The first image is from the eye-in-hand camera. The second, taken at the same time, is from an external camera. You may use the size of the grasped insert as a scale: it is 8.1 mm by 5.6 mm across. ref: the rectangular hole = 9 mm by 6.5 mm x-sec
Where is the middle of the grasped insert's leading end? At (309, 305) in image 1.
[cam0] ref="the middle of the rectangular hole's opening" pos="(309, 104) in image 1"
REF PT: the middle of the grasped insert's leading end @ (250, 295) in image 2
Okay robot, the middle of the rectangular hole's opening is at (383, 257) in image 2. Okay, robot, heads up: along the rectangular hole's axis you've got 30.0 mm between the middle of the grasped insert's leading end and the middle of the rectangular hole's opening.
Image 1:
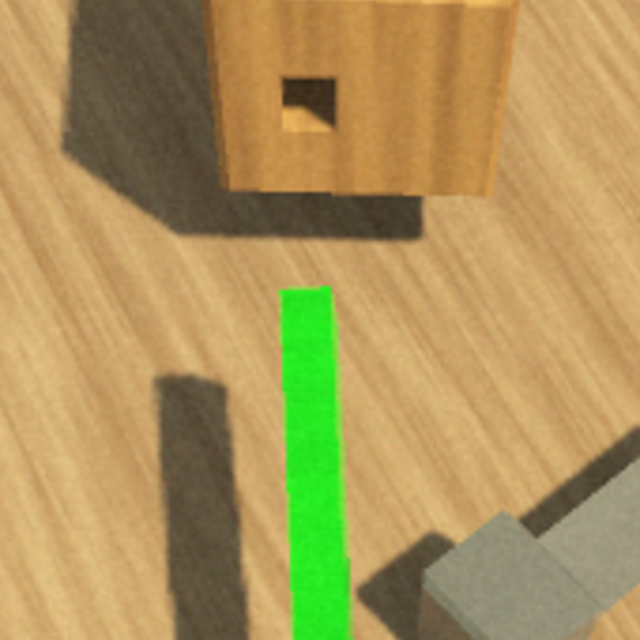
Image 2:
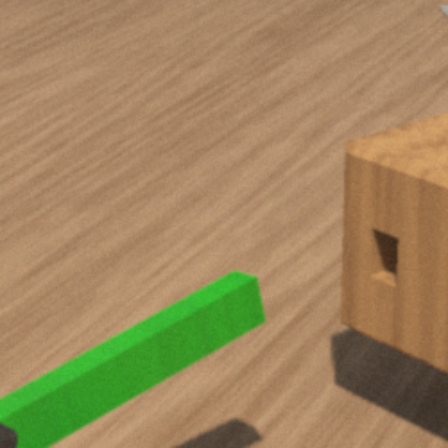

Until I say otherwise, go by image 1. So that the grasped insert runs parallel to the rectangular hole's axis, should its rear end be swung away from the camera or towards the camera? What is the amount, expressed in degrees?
Towards, 8.6 degrees
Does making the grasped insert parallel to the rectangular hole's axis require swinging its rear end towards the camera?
Yes
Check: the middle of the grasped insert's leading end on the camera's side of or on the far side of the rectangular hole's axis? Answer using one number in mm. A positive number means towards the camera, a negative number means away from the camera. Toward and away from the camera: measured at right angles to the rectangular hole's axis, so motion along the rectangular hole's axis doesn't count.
1.5
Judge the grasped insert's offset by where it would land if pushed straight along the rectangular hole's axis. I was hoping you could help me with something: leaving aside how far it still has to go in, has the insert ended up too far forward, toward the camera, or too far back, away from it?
forward
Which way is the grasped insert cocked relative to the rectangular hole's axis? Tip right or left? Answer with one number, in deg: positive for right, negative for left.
-2.2
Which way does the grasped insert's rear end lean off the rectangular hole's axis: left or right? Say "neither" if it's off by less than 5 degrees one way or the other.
neither
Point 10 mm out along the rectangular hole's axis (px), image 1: (309, 171)
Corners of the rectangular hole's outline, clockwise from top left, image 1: (280, 76), (336, 78), (336, 132), (282, 130)
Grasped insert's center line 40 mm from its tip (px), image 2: (53, 406)
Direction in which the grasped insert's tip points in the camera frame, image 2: [0.75, -0.45, 0.48]
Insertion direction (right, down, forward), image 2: [0.79, -0.31, 0.53]
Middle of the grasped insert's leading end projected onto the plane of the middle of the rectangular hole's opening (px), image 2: (384, 249)
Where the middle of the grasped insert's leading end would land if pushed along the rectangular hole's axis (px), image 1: (309, 95)
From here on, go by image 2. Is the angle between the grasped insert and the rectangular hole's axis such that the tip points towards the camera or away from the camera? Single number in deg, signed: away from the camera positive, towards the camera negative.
-2.5
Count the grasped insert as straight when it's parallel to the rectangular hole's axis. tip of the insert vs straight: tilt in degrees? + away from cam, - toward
-2.5°
